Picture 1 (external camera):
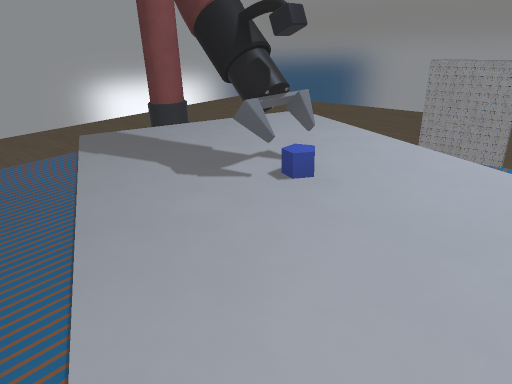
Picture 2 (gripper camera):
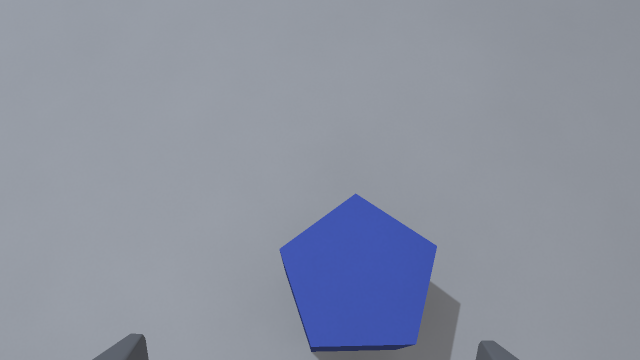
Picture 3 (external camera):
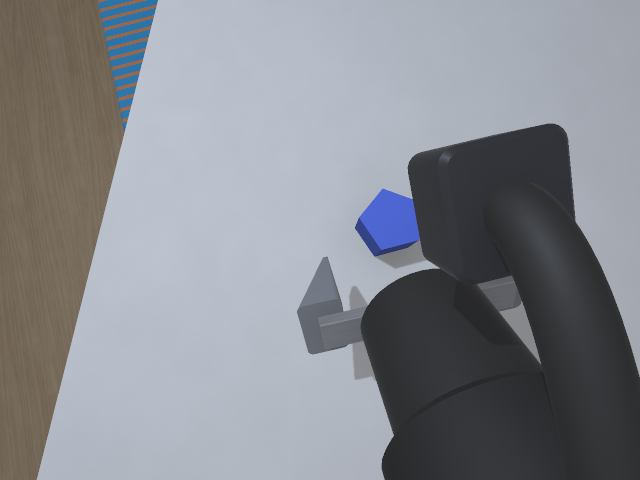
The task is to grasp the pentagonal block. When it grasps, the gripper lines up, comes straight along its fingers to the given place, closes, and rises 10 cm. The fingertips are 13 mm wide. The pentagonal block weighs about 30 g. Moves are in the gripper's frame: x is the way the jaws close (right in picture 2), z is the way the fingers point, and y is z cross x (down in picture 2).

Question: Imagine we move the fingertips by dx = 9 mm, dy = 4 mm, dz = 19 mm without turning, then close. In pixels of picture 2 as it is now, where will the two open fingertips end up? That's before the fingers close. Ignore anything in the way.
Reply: (210, 317) and (486, 322)

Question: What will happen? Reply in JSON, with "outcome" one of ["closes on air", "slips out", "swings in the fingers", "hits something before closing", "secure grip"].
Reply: {"outcome": "secure grip"}
